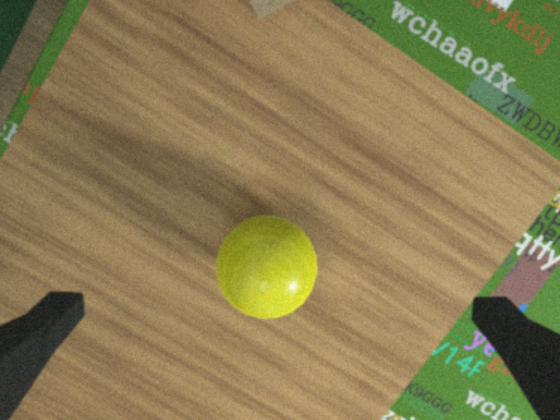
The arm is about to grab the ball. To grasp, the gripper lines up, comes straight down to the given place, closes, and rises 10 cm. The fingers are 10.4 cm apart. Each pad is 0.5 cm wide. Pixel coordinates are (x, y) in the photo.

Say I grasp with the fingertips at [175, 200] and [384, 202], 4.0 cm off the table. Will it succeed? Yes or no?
No
